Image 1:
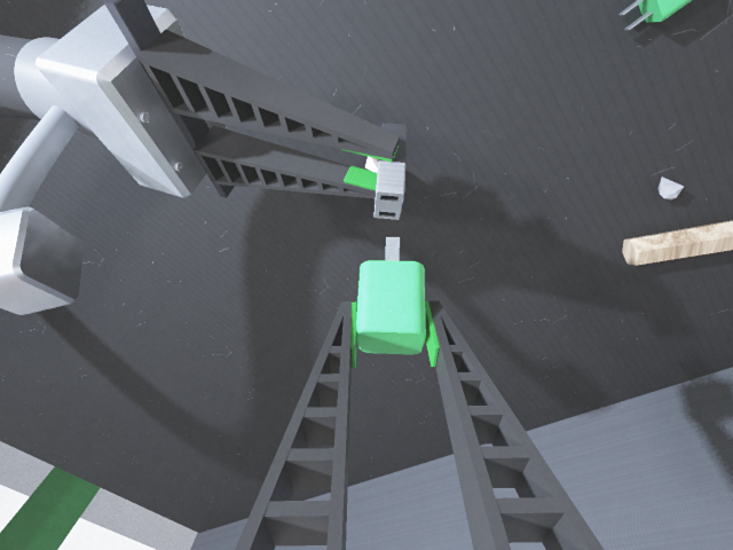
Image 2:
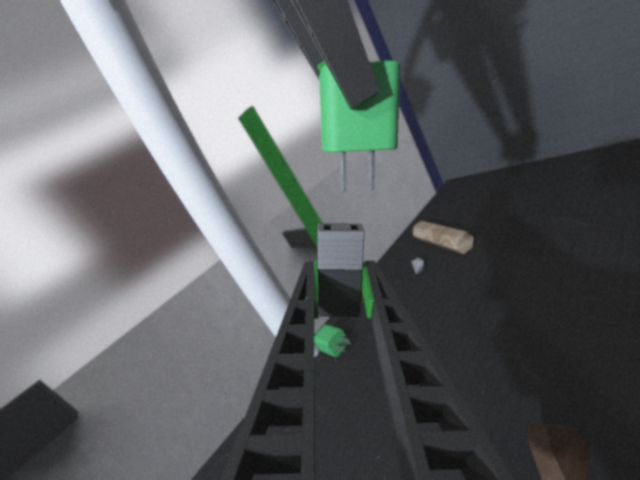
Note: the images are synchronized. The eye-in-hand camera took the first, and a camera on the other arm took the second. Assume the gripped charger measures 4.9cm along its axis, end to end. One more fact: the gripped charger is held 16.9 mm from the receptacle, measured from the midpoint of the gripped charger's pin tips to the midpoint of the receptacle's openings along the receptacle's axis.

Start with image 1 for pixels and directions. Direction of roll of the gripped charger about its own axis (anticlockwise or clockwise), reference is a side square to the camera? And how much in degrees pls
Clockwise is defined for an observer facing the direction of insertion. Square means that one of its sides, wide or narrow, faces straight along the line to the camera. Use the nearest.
1° anticlockwise

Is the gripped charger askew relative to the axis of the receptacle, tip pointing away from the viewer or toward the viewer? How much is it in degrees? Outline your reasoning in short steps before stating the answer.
Tip at (392, 245)
30 mm back along its center line: (391, 301)
If it were straight, that would be at (389, 302)
The difference has a component of 1.1 px toward the viewer
At about 0.84 px/mm, that's 1.1 / 0.84 = 1.3 mm
Its tail end leans asin(1.3 / 30) = 2° that way, so its tip points away from the viewer
Final answer: 2° away

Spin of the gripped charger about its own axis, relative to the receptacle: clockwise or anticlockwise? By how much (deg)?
5° anticlockwise

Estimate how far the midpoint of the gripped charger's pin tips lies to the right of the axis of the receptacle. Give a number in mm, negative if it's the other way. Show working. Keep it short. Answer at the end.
Tip at (392, 245), receptacle at (388, 206)
Gap along the axis ≈ 16.9 mm
Pushed straight in, it lands at (394, 216)
Its miss has a component of 6.8 px to the right
Scale that way ≈ 2.02 px/mm
Offset = 6.8 / 2.02 = 3.4 mm
Final answer: 3.4

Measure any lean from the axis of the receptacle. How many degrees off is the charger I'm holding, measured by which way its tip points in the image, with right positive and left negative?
-2°

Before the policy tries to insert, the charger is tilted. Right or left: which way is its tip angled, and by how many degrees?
Left, 2 degrees

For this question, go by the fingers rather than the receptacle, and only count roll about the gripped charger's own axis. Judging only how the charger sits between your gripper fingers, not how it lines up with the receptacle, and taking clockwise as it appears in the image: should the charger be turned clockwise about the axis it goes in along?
Yes

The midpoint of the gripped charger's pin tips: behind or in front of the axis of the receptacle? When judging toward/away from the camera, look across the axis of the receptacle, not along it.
Behind

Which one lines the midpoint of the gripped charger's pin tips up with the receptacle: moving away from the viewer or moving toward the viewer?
Toward
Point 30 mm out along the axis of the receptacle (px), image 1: (384, 260)
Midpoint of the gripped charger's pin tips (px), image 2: (357, 189)
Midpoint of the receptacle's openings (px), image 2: (340, 227)
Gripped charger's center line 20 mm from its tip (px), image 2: (357, 144)
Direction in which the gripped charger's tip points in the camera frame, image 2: [0.05, 0.95, 0.32]
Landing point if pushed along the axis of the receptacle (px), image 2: (356, 224)

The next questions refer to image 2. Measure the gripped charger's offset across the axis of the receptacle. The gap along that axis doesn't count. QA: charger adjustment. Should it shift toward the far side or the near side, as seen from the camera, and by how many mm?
Near side, 4.3 mm
